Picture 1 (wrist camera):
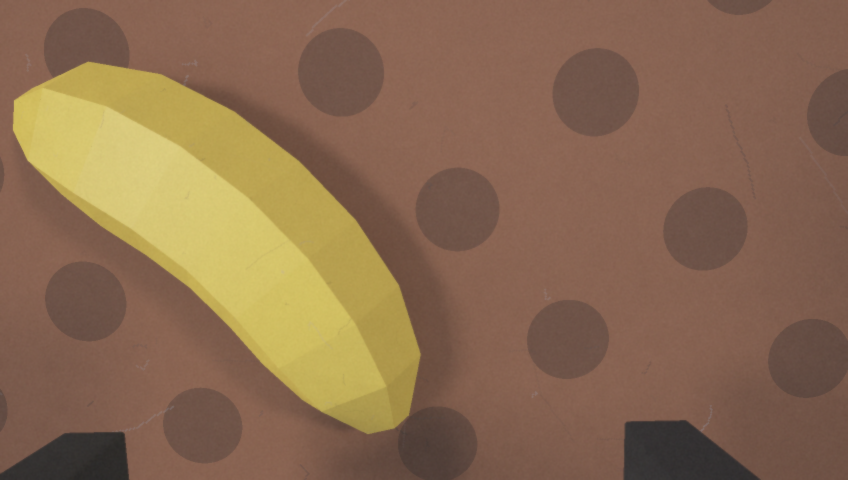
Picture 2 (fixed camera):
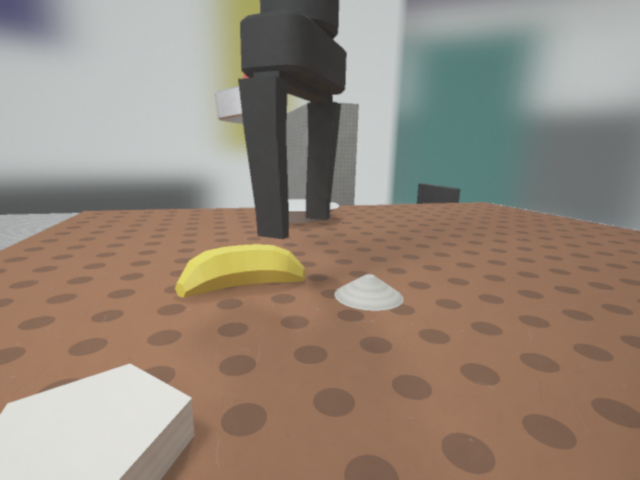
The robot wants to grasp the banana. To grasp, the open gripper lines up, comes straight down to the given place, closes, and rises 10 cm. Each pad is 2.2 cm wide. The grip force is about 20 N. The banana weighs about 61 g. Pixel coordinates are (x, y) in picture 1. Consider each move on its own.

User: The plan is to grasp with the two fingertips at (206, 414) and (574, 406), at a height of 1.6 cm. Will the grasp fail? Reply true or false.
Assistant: true

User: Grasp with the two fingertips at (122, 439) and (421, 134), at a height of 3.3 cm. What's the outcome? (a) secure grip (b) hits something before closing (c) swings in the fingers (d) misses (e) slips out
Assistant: d

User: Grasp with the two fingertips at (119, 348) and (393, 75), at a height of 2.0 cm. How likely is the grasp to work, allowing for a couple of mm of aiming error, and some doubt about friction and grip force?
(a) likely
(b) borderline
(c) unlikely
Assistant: b
